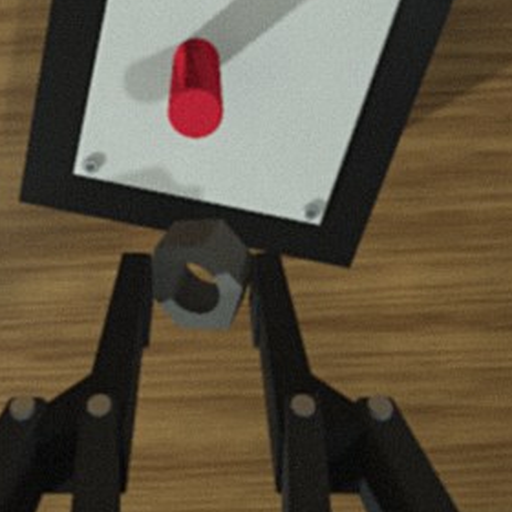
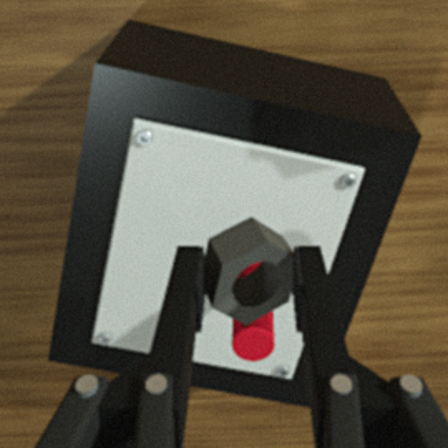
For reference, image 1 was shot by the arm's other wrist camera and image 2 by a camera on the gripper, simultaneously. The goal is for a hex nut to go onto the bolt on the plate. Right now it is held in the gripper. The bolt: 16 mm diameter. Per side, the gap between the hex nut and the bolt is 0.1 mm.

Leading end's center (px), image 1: (209,258)
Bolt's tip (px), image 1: (195,114)
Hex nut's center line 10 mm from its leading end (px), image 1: (196,280)
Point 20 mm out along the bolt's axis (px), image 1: (194,149)
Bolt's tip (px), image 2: (253,345)
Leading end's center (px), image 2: (241,256)
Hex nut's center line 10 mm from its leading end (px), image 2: (252,276)
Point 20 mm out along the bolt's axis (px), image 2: (253,395)
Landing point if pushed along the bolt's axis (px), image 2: (241,244)
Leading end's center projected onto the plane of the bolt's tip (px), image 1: (209,245)
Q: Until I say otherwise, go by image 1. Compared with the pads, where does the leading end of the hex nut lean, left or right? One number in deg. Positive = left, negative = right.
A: -21
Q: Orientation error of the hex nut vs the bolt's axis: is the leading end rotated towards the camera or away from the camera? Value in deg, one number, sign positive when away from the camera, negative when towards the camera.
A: 1
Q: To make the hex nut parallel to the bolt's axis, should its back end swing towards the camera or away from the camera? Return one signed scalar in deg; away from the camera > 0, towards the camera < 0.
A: 1
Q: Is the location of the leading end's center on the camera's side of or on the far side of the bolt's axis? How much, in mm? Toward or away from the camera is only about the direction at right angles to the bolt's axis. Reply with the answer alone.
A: Far side, 43.0 mm
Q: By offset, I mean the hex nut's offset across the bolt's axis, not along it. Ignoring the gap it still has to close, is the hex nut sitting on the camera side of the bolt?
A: No
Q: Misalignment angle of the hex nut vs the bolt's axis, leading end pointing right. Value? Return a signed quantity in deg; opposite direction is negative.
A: 21
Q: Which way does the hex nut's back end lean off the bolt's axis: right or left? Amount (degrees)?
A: Left, 21 deg
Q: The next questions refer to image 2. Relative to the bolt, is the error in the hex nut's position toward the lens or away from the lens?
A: Toward the lens
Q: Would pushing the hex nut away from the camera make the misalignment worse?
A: No
